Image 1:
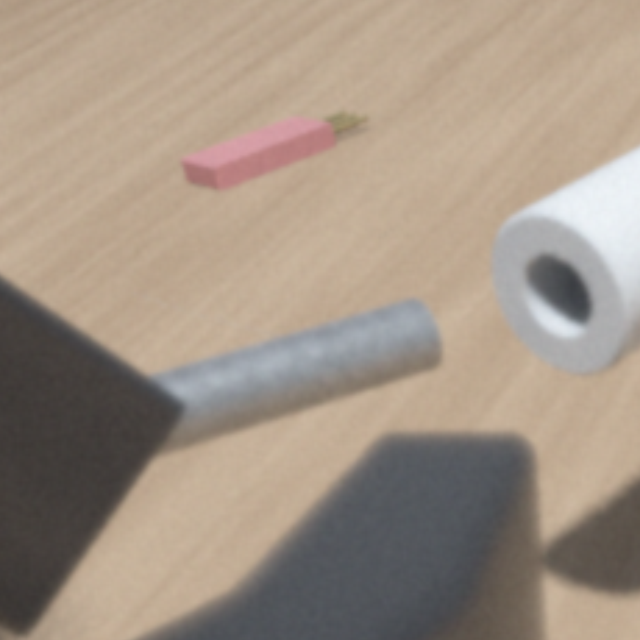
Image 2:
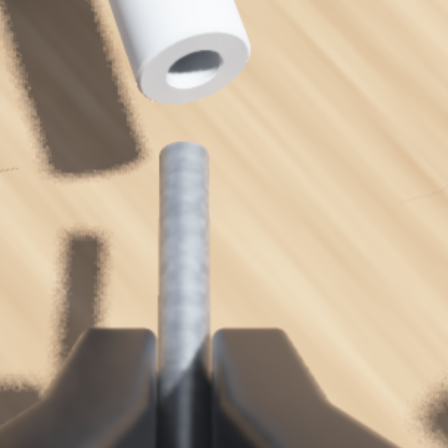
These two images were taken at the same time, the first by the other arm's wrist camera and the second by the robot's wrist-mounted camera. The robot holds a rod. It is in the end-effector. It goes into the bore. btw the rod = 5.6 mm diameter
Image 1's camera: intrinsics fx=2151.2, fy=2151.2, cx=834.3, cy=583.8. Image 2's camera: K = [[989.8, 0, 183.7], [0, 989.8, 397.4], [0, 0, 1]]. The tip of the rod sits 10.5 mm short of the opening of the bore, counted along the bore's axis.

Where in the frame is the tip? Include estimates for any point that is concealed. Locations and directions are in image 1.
(422, 334)
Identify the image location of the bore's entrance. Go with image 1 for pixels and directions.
(557, 295)
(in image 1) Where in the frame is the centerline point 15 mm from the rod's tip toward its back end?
(239, 389)
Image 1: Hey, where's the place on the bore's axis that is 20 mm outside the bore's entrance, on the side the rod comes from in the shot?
(381, 399)
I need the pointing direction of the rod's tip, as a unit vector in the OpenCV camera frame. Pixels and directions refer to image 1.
[0.76, -0.33, 0.56]
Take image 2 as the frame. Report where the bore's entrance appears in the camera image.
(194, 69)
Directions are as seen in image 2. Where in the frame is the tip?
(184, 155)
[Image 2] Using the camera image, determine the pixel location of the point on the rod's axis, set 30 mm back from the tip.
(184, 408)
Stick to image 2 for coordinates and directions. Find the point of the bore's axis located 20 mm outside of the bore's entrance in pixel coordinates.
(248, 221)
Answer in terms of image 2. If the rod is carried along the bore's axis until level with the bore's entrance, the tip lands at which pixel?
(157, 77)
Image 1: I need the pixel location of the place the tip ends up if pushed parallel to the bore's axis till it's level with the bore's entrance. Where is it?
(512, 283)
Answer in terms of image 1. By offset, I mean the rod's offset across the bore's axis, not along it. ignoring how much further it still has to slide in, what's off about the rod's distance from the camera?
it's too far
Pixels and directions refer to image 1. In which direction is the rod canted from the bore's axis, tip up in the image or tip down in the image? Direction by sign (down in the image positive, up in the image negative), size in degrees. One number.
12
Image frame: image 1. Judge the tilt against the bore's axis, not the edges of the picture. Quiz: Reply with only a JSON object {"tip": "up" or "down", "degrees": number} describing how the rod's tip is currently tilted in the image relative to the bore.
{"tip": "down", "degrees": 12}
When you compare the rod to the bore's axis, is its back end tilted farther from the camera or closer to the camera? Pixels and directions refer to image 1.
Farther
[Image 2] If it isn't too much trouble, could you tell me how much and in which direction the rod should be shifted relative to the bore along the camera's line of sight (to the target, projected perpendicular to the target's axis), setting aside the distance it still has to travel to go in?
1 mm away from the camera
